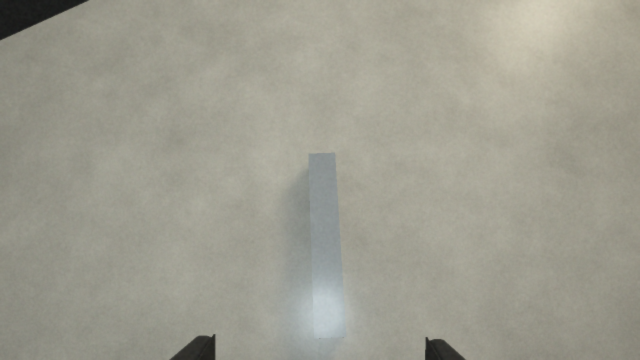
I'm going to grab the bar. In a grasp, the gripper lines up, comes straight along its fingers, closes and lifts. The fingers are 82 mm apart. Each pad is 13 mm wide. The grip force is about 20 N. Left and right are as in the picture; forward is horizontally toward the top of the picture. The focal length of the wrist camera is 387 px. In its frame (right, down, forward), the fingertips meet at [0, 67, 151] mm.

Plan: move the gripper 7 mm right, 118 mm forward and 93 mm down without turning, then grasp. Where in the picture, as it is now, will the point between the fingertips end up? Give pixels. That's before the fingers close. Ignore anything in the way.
[330, 171]

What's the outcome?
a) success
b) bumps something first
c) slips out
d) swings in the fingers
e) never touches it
e
